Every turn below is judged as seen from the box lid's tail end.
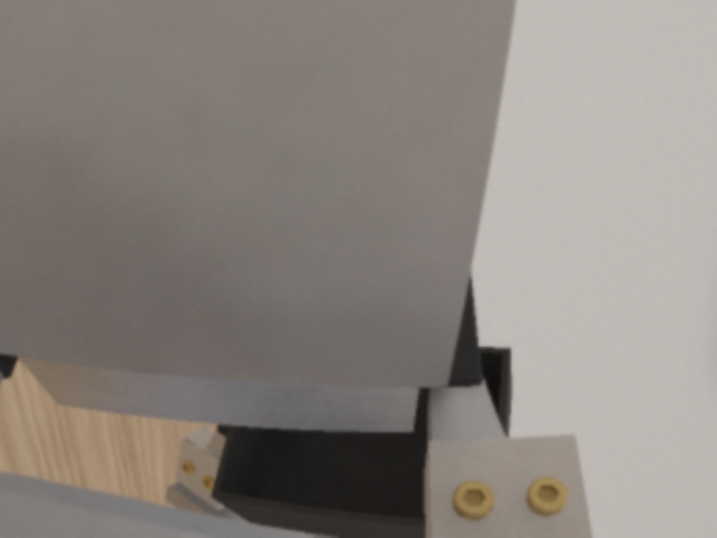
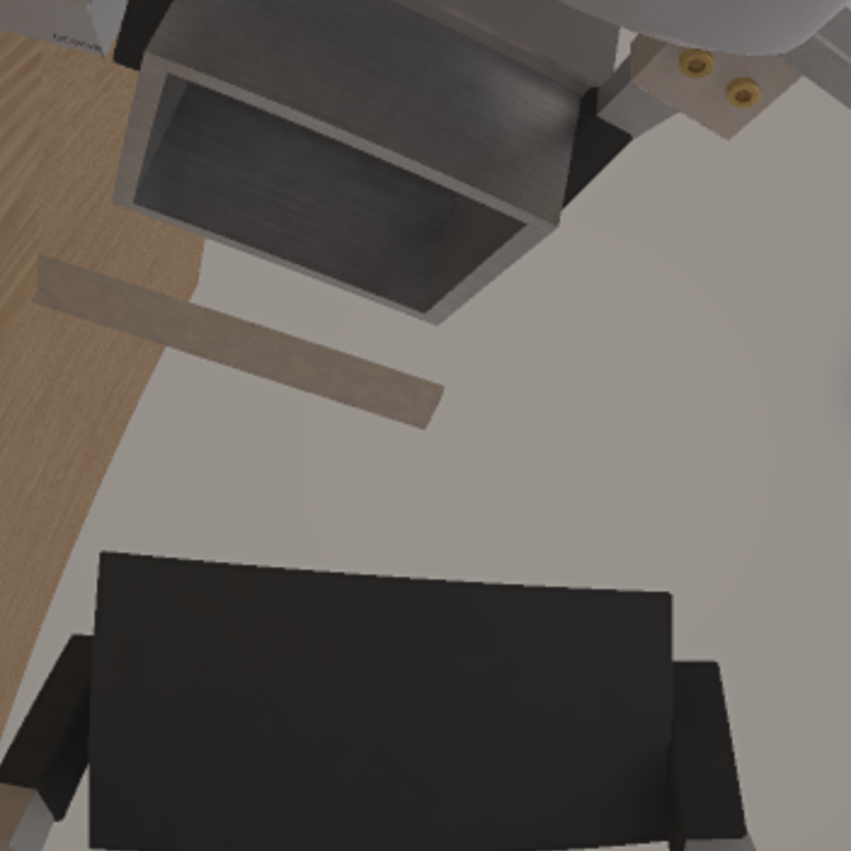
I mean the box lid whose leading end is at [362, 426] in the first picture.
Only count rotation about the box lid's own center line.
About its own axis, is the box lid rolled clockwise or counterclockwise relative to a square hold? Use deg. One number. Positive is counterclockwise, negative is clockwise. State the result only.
-24
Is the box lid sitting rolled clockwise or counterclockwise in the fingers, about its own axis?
clockwise
